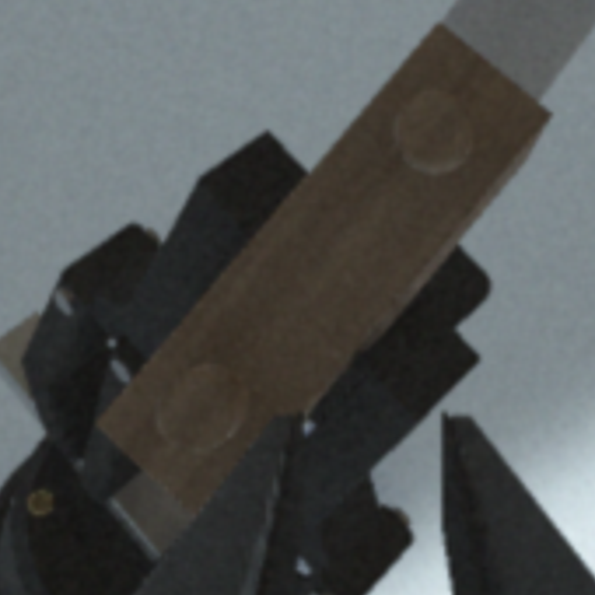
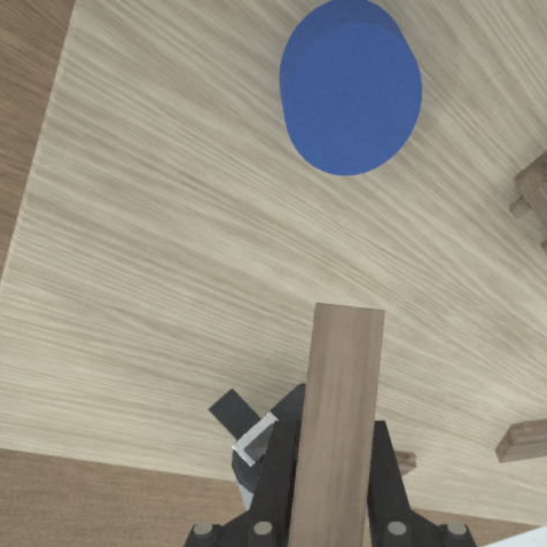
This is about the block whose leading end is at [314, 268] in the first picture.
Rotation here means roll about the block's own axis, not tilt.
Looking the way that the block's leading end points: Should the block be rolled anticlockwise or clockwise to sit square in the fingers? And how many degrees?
6.1° anticlockwise
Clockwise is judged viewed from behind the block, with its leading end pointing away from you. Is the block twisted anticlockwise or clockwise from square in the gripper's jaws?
clockwise
